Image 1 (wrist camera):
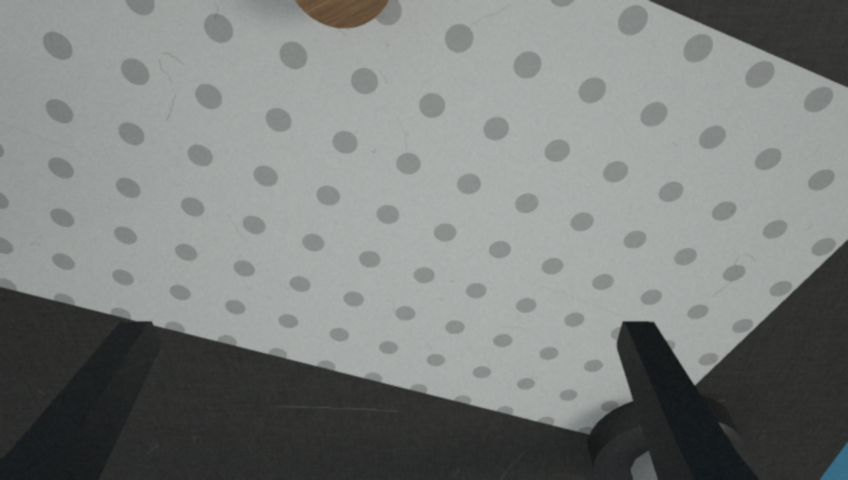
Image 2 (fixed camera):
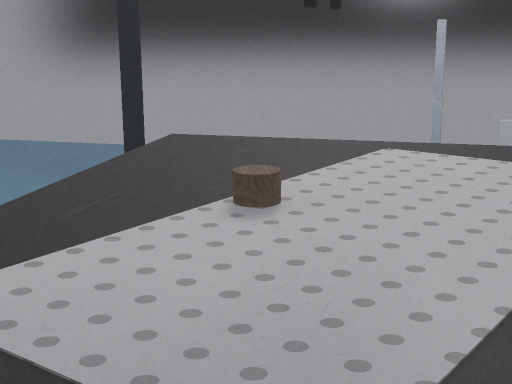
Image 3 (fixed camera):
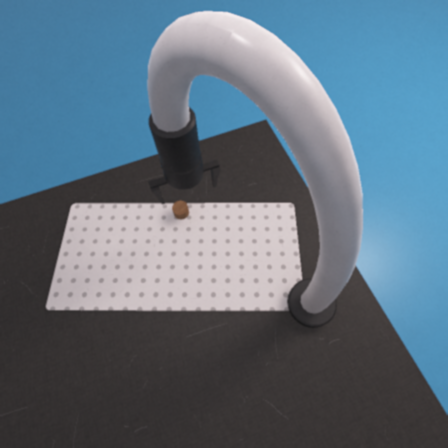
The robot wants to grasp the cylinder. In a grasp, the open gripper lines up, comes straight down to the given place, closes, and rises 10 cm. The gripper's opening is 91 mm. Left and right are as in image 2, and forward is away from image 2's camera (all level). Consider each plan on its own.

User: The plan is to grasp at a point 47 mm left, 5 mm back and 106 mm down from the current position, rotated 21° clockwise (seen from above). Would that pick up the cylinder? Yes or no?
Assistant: No

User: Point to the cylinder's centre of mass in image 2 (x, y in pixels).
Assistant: (257, 185)

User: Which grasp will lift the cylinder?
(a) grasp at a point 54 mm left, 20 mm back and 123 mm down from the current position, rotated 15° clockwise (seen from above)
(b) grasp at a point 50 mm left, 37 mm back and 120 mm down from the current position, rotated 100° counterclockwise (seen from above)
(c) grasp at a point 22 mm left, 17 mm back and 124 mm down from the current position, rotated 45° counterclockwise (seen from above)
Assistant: (a)

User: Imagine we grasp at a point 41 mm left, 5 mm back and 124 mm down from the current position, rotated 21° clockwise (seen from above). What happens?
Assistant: It's held firmly, and lifts cleanly.

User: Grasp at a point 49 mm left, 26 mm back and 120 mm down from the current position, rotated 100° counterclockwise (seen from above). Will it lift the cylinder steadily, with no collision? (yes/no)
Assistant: no

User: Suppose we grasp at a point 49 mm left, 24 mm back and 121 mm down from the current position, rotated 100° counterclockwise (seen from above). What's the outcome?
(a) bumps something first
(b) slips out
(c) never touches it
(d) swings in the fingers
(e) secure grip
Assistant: b

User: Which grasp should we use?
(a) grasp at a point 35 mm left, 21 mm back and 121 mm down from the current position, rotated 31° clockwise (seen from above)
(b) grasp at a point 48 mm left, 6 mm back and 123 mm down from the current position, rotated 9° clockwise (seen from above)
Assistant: (b)

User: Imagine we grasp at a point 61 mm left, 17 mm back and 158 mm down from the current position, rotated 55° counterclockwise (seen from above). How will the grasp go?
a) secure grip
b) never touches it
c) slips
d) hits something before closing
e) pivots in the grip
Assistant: d
